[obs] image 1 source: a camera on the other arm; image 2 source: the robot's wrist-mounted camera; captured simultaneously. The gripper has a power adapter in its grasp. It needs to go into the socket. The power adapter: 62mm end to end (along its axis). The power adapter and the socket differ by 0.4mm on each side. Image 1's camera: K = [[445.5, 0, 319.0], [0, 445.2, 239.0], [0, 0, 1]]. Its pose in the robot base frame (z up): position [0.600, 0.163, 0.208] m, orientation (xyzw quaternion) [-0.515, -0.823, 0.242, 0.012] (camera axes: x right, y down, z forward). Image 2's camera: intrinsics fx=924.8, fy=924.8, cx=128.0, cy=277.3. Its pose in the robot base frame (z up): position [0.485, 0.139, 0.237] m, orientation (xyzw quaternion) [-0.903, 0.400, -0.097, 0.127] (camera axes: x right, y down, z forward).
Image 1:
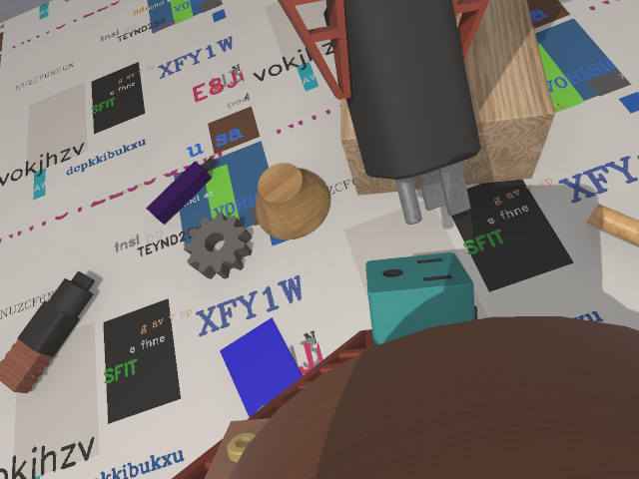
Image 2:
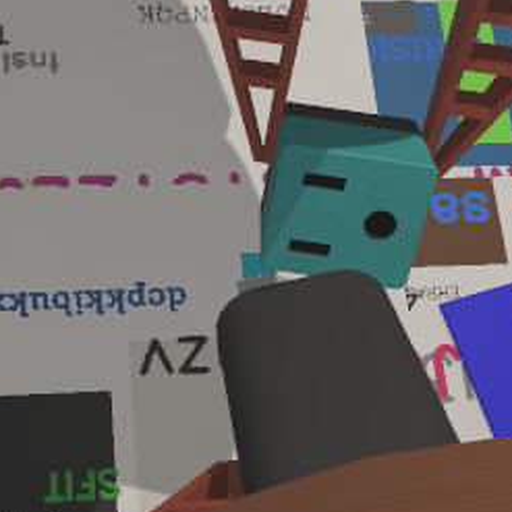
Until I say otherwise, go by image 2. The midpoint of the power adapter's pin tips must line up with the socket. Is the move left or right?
right
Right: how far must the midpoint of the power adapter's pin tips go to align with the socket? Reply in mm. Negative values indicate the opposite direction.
10.7
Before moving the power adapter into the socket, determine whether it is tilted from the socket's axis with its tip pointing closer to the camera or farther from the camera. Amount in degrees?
4° closer
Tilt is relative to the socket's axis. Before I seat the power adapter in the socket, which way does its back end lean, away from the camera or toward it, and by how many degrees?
Away from the camera, by 4 degrees.
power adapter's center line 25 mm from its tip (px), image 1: [412, 130]
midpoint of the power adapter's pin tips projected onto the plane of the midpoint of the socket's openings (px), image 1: [434, 253]
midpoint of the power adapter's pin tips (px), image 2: [291, 304]
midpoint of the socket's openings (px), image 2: [346, 219]
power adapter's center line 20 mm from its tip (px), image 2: [314, 375]
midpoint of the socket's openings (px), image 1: [414, 270]
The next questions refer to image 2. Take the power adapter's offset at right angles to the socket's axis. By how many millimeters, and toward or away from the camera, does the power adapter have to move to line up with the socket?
9.0 mm toward the camera.
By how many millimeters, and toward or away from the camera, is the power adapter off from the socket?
9.0 mm away from the camera.
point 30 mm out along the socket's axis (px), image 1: [405, 161]
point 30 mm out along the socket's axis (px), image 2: [362, 305]
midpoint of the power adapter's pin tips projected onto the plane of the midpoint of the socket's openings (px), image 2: [289, 272]
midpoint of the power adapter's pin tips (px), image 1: [432, 215]
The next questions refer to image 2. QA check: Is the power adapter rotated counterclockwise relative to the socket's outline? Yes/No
Yes
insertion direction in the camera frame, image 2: [0.13, -0.47, 0.88]
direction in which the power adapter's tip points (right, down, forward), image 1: [0.28, 0.93, 0.25]
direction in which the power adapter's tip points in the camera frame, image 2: [-0.02, -0.51, 0.86]
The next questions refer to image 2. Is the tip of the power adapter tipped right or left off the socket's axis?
left
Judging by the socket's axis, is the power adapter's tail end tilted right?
yes
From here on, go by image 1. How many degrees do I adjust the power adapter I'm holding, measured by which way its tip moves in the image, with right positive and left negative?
-9°
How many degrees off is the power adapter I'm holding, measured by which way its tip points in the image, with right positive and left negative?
9°
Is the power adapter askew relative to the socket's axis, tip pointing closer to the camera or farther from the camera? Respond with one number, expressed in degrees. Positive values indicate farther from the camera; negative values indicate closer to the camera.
0
